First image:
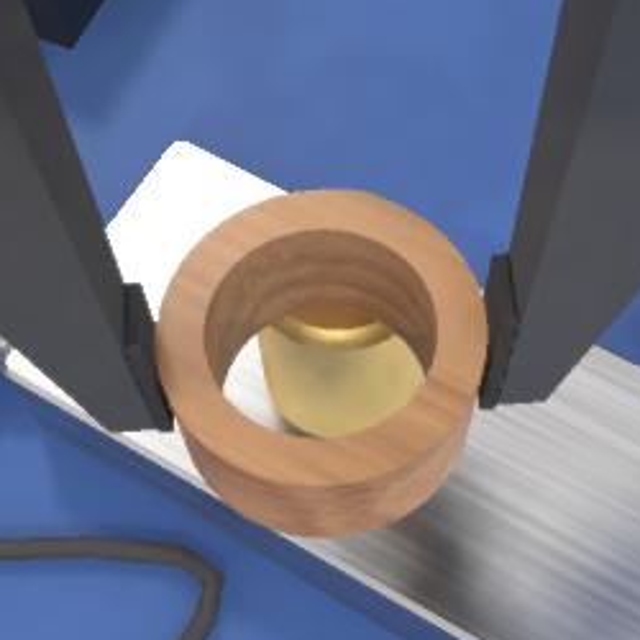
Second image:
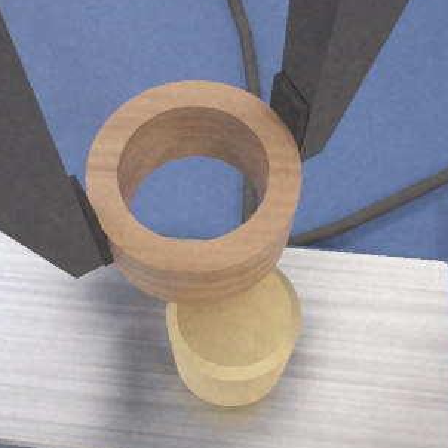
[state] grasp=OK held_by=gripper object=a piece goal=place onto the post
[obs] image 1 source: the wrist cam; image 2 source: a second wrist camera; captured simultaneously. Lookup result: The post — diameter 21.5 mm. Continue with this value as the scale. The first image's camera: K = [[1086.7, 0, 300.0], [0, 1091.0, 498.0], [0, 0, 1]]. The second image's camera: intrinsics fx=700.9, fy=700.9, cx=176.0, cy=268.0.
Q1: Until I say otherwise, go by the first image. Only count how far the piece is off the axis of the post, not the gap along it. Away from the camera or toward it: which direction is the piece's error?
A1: Toward the camera.

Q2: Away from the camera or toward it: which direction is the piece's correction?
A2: Away from the camera.

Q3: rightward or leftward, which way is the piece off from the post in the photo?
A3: leftward
